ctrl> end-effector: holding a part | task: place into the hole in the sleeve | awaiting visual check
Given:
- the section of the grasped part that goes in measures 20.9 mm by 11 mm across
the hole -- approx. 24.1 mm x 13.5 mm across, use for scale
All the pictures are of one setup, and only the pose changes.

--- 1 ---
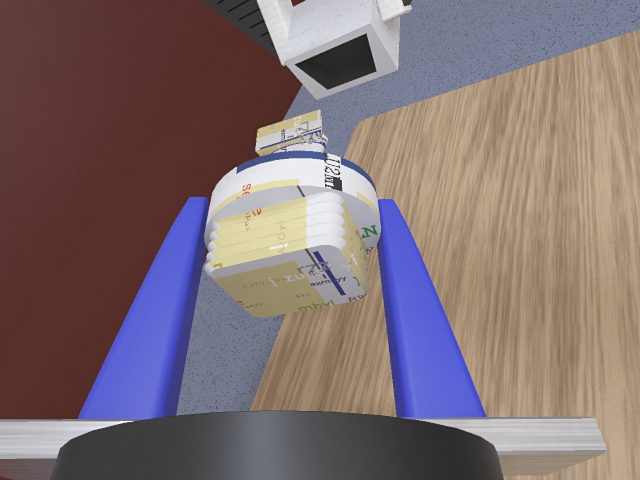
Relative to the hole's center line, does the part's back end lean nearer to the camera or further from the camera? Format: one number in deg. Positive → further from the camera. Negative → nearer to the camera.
-14
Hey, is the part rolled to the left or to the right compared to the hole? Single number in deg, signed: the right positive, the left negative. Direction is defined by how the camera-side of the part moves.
12
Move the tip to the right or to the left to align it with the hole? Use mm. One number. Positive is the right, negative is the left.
11
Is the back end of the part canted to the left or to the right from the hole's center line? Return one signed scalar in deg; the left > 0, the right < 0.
-5
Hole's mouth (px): (340, 65)

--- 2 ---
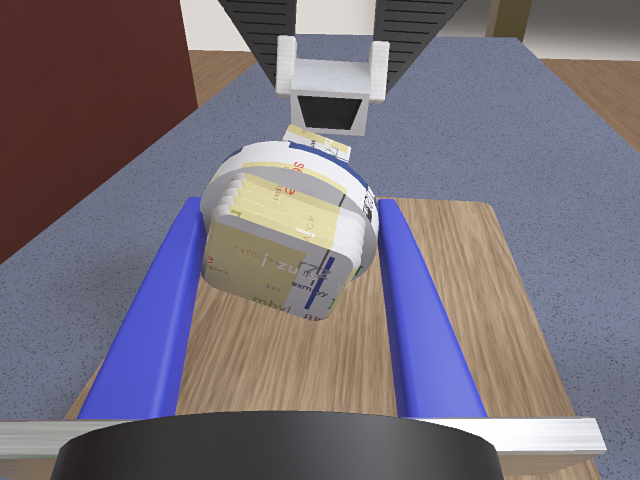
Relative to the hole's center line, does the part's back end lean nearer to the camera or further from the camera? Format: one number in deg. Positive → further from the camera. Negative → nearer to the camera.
-6
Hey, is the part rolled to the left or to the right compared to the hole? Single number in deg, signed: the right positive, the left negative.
16
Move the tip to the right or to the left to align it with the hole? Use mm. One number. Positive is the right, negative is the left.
3
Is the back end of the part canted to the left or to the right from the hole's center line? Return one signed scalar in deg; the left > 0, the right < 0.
6
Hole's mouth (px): (328, 113)

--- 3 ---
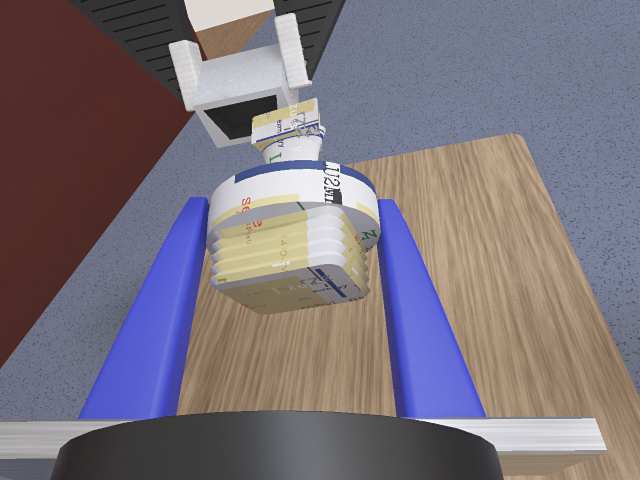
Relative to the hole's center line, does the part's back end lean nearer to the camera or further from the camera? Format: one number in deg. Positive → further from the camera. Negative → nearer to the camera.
7
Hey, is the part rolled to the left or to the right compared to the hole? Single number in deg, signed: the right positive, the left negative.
-7
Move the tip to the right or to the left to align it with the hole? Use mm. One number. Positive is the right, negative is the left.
-14
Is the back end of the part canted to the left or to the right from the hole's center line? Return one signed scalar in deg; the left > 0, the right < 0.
-2
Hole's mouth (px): (247, 119)

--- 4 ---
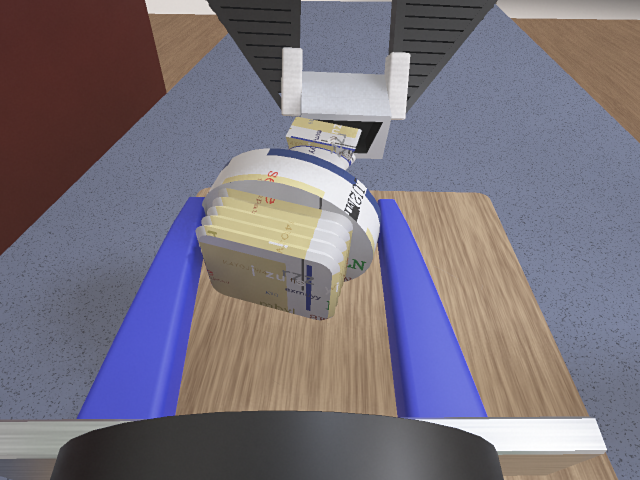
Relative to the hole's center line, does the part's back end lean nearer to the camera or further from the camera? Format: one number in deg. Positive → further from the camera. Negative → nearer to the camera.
-3
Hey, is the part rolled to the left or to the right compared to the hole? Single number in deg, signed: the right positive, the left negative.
-1
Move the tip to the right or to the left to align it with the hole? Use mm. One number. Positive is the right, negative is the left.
5
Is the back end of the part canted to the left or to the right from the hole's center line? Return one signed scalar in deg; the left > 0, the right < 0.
16
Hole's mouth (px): (344, 137)

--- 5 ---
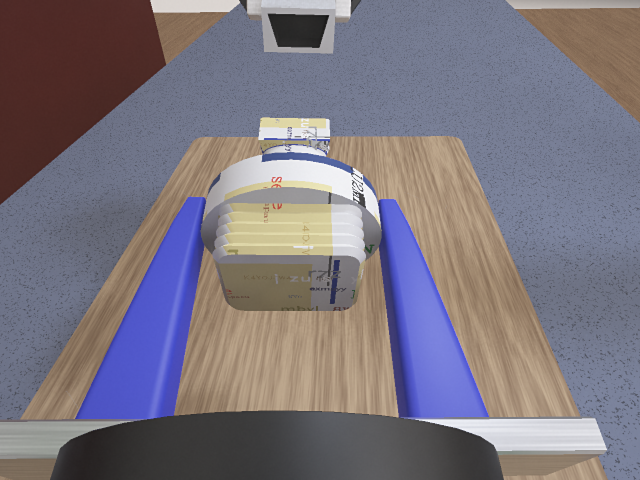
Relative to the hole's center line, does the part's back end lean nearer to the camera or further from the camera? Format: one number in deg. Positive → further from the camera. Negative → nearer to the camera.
0
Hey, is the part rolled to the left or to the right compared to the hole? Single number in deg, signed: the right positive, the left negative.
0
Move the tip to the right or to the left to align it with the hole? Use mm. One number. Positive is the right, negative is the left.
0
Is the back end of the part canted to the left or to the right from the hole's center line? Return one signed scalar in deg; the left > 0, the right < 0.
0
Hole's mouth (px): (298, 31)

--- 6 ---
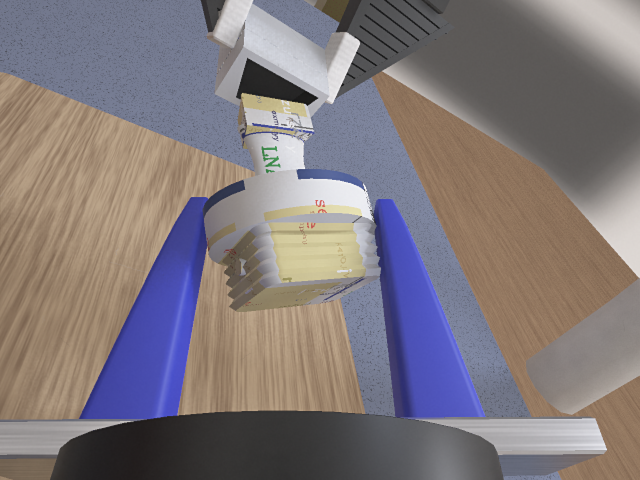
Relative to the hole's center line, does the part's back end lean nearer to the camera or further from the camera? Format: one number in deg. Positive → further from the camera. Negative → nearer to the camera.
13
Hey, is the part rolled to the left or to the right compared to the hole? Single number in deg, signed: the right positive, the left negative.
-8
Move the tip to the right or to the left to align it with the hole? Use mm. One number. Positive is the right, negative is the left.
1
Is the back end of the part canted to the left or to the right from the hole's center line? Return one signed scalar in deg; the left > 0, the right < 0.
-11
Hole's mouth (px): (272, 95)

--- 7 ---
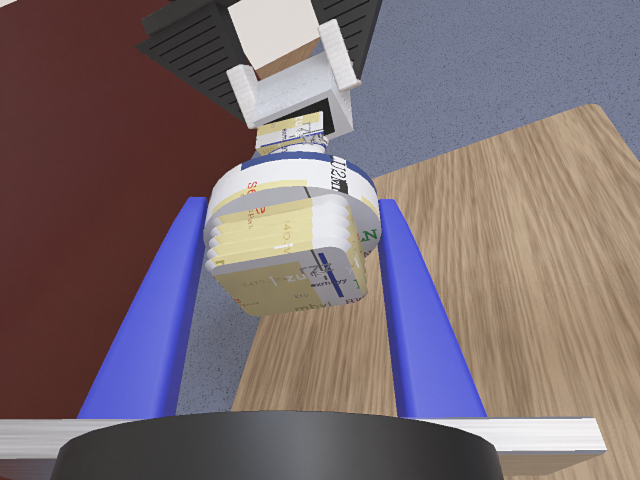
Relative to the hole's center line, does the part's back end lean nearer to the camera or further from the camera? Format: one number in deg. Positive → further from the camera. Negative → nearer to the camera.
0
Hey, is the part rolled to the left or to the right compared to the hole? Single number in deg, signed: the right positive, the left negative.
10
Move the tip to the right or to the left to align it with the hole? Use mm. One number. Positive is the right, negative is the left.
3
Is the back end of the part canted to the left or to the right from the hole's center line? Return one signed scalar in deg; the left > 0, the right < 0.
0
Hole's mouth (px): (303, 126)

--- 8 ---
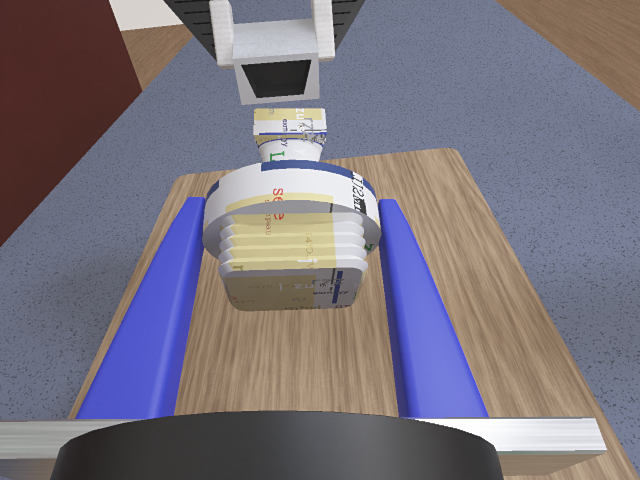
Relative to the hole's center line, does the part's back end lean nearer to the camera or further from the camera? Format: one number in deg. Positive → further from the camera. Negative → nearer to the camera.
8
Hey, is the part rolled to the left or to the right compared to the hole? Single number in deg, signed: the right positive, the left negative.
3
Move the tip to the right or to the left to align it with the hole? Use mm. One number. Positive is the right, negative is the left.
-3
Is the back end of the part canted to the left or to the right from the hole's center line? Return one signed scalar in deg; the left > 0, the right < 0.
3
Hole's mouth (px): (278, 79)
